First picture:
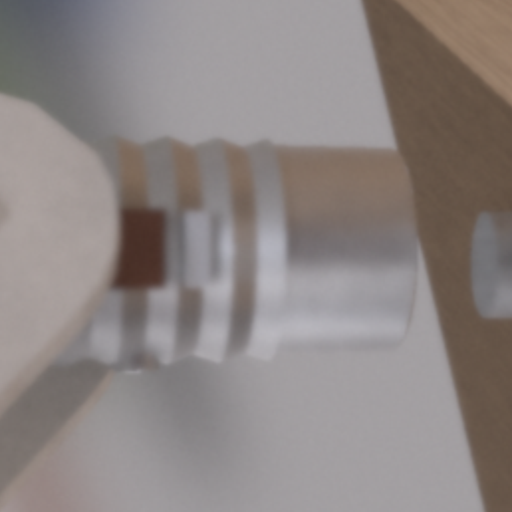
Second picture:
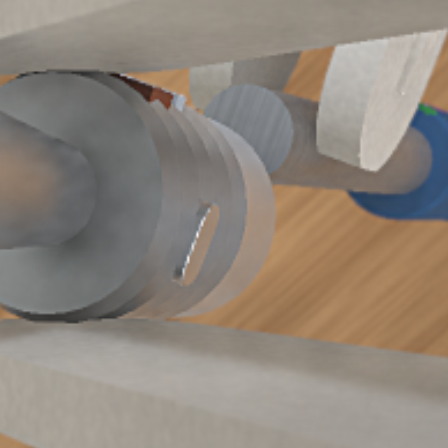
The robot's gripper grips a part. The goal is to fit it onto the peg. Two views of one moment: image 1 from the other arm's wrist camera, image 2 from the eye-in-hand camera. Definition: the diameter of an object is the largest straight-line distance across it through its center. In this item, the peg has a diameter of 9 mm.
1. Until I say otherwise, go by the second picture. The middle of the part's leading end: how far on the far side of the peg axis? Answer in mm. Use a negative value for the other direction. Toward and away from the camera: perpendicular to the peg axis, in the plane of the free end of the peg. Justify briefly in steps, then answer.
The second picture: leading end at (176, 215), peg at (245, 133)
The first picture: leading end at (391, 249), peg at (484, 264)
Let g be the gap along the axis, d the offset away from the second picture's camera, and s the offset downward in the second picture
s ≈ 8.1 mm
In the second picture it looks 4.6 mm out along the axis: 0.3 g + 0.95 d - 0.08 s = 4.6
In the first picture it looks 8.3 mm out along the axis: 0.97 g + 0.07 d + 0.25 s = 8.3
Solving: g = 6.2 mm, d = 3.6 mm
=> 3.6
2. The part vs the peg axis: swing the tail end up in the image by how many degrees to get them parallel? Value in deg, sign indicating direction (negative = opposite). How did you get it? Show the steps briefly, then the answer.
Leading end at (176, 215)
30 mm back along its center line: (47, 192)
If it were straight, that would be at (37, 212)
The difference has a component of 21.2 px up in the image
At about 13.63 px/mm, that's 21.2 / 13.63 = 1.6 mm
Its tail end leans asin(1.6 / 30) = 3° that way, so its leading end points down in the image
=> -3
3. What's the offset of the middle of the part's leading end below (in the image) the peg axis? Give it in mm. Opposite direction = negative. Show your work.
Leading end at (176, 215), peg at (245, 133)
Gap along the axis ≈ 6.3 mm
Pushed straight on, it lands at (199, 215)
Its miss has a component of 86.7 px down in the image
Scale that way ≈ 10.77 px/mm
Offset = 86.7 / 10.77 = 8.1 mm
=> 8.1
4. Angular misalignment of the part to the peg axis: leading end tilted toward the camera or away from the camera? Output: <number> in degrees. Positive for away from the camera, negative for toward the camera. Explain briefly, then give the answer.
If it were straight, the part would be seen about 20° from end-on
It's seen about 19° from end-on
Its tail end leans 20 - 19 = 1° toward the camera, so its leading end points away from the camera
=> 1
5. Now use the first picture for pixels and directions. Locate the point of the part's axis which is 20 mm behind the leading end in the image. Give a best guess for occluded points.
(161, 250)
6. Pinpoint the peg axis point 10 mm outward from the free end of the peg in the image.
(367, 264)
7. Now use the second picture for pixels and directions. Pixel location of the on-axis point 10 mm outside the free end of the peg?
(209, 127)
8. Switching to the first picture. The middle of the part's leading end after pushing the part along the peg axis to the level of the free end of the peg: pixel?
(459, 249)
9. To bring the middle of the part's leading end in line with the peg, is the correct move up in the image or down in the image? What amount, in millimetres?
down, 1.3 mm
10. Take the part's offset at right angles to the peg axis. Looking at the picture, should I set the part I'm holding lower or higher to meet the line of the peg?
lower
